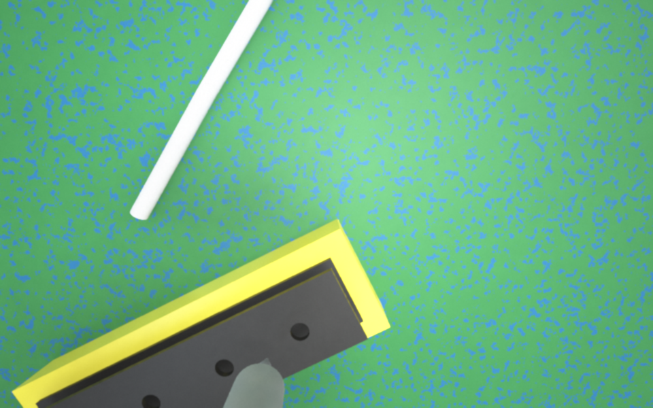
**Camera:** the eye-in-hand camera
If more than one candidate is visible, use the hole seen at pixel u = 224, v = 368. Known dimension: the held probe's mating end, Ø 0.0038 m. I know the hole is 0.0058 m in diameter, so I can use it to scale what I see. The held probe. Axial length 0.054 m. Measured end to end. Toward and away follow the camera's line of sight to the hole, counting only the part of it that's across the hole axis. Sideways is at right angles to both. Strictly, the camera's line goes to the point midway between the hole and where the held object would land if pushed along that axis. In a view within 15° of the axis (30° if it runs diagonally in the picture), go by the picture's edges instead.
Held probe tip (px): (267, 359)
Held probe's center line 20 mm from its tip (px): (256, 397)
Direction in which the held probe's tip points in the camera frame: [-0.07, 0.05, 1.00]
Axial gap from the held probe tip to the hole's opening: 5 mm
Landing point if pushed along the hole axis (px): (269, 348)
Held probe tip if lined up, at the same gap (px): (219, 379)
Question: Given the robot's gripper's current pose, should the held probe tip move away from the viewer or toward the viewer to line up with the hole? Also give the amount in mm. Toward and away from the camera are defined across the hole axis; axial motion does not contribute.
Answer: Away, 11 mm
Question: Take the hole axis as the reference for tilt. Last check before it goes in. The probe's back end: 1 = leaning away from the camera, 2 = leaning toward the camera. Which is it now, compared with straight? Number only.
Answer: 2
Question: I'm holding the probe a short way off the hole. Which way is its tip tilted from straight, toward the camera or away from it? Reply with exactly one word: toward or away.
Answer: away
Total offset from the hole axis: 15 mm
